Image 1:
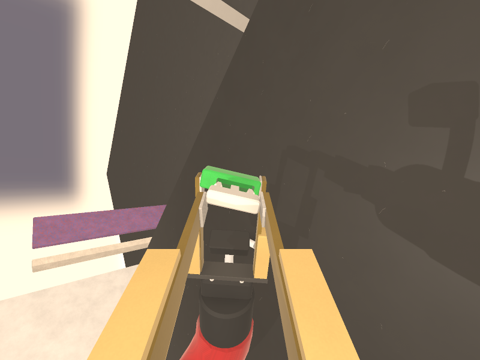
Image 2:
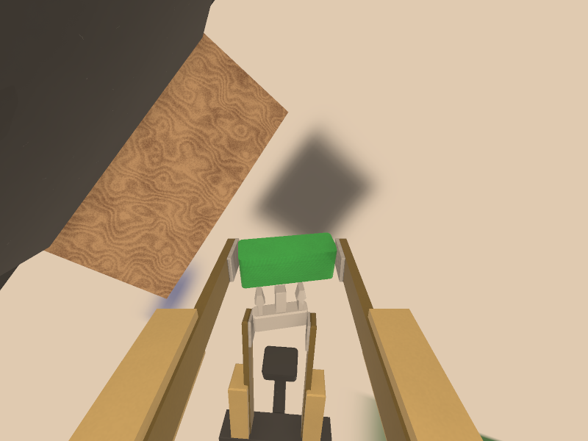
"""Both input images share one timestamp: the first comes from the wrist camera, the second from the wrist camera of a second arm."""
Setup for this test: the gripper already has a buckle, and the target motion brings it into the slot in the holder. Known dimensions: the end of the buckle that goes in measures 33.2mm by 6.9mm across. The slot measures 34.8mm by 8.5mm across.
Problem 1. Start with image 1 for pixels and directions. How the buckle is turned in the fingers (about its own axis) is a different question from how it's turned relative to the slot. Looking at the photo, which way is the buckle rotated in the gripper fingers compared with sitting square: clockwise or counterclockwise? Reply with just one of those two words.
clockwise
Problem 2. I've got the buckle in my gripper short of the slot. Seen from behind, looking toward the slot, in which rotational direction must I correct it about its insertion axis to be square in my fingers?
Counter-clockwise
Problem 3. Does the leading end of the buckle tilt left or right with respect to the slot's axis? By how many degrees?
0°
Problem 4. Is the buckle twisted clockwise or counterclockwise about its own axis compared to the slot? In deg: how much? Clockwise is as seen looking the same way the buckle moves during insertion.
0°
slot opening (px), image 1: [235, 186]
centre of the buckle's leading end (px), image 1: [234, 189]
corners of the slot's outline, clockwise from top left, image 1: [217, 177], [255, 186], [252, 195], [215, 186]
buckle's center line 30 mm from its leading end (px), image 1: [233, 199]
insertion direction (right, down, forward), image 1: [0.00, -0.20, 0.98]
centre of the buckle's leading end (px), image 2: [280, 288]
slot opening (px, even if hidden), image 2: [279, 275]
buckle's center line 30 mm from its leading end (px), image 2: [280, 317]
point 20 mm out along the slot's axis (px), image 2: [279, 297]
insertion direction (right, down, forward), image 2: [0.03, -0.82, -0.57]
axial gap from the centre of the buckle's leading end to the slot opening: 12.2 mm
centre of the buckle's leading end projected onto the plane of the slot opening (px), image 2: [280, 275]
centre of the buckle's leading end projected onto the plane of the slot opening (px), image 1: [234, 185]
